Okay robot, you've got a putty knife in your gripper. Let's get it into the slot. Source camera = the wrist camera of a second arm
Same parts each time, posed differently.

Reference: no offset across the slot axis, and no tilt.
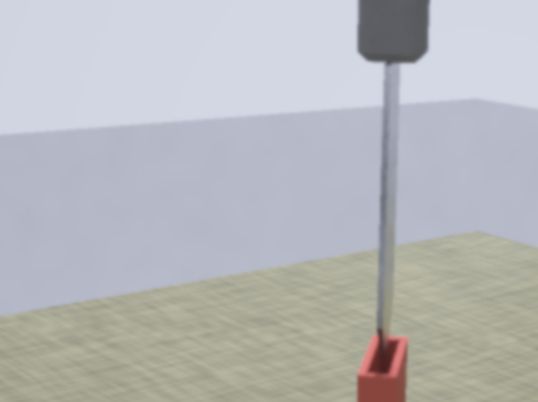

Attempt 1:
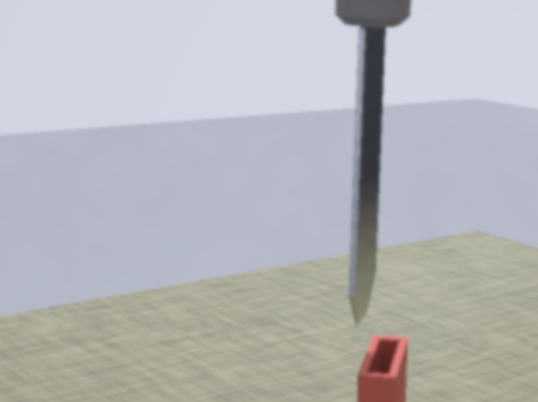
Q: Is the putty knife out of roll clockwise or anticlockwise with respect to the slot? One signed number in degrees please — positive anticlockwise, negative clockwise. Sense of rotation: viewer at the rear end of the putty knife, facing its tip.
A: -6
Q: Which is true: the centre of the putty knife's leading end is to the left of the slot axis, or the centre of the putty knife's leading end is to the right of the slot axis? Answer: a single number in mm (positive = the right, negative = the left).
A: -5
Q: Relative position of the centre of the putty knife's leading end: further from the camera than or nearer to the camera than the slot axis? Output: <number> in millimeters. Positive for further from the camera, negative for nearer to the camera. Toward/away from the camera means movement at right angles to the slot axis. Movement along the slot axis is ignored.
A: -2
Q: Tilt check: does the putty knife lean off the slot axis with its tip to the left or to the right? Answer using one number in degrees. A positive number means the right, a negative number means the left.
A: -1

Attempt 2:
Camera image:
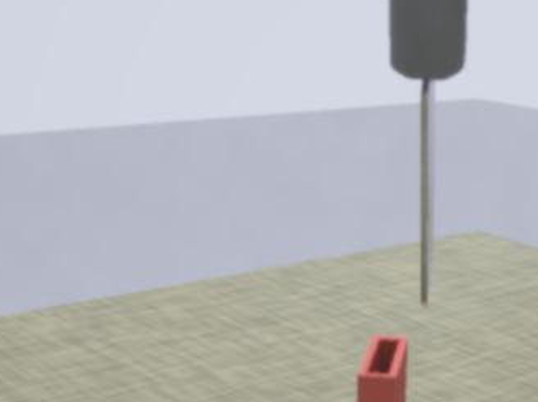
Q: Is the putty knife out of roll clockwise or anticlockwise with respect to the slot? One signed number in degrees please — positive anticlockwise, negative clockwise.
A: 1
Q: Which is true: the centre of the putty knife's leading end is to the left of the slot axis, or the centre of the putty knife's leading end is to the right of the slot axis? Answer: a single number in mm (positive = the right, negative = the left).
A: 9
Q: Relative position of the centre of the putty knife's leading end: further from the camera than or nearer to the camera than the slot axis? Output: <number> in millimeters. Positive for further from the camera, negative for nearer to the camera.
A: 10
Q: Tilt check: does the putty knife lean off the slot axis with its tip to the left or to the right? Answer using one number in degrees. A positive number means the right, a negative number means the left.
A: 2

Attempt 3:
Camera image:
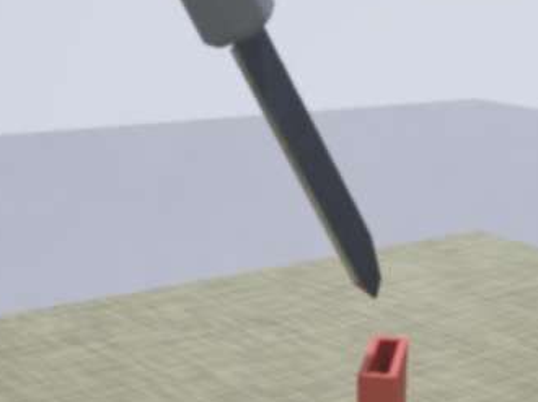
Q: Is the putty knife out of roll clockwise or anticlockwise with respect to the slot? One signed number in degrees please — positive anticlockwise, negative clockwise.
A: -3
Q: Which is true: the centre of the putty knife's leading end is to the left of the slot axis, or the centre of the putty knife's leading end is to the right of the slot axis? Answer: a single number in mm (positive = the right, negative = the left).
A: -2
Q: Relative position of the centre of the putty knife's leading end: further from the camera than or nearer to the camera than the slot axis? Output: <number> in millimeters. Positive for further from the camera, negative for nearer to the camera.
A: 2
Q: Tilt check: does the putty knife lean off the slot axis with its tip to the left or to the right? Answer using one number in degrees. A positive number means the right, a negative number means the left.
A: 26

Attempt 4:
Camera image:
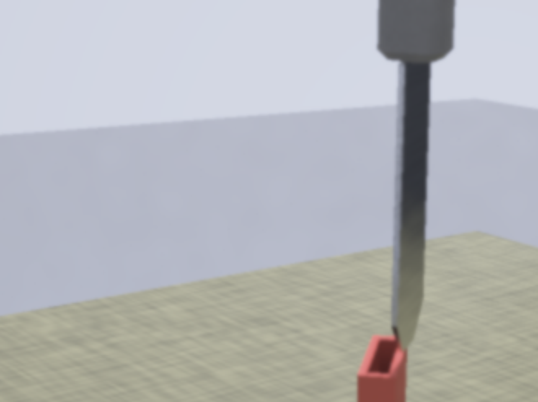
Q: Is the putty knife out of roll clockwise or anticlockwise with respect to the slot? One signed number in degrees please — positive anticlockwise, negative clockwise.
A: -11
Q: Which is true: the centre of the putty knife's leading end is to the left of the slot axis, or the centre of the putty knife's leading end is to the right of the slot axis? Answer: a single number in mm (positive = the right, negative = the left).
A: 5
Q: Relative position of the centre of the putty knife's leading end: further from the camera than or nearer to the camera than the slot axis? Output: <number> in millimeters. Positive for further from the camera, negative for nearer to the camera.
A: 0
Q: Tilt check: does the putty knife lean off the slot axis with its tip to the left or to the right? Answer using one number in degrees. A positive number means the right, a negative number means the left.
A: 0

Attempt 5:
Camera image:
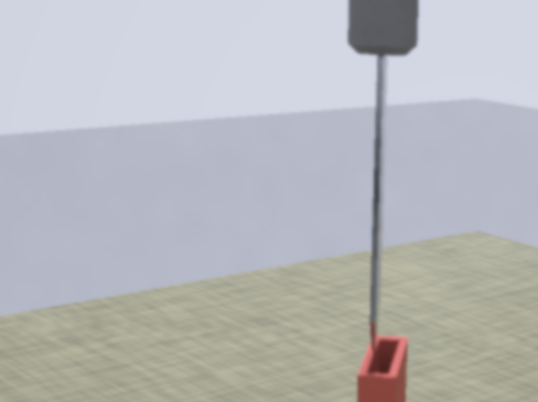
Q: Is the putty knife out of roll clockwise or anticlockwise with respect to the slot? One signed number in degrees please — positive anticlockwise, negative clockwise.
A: 4
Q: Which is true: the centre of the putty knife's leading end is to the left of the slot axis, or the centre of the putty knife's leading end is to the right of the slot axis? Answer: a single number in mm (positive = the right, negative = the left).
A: -2
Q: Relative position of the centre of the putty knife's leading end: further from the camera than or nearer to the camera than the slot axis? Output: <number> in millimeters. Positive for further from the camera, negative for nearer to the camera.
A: -1
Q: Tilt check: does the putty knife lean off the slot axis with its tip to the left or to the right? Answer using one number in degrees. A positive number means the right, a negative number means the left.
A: 0

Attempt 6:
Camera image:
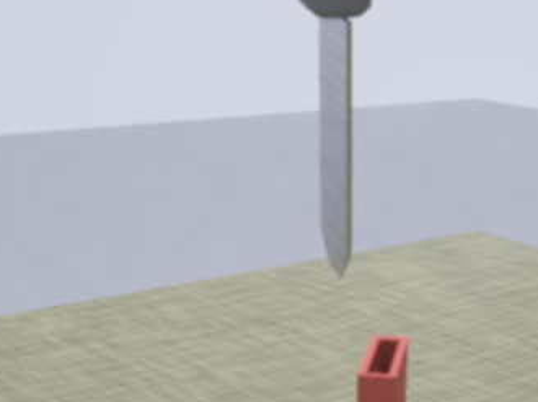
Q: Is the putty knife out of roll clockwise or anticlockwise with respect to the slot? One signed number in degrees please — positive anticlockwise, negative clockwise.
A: 26
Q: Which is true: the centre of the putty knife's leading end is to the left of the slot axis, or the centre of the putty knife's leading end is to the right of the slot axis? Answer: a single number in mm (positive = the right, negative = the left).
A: -12
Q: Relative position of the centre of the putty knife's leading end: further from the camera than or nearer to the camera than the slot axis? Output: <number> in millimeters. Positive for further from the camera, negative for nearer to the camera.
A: 31
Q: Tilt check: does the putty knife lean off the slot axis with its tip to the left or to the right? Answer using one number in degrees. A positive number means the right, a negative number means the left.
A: 1

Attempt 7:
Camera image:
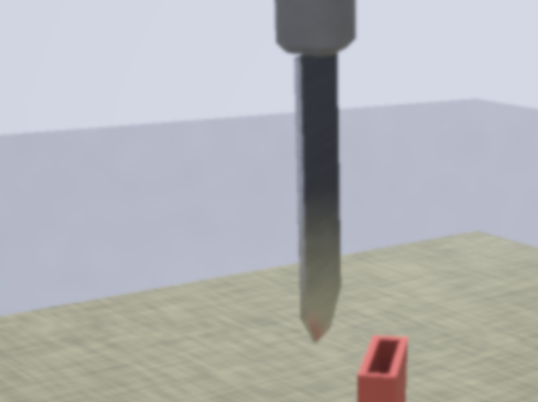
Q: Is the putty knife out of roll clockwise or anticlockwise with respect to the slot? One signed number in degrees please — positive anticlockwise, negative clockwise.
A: -12
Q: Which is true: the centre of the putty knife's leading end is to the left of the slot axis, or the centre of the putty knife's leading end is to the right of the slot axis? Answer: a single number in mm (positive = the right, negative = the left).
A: -14
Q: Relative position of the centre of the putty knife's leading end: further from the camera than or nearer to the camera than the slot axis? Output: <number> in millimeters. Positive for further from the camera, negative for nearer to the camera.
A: 2
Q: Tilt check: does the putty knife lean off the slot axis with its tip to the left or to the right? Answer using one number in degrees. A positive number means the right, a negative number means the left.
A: 2
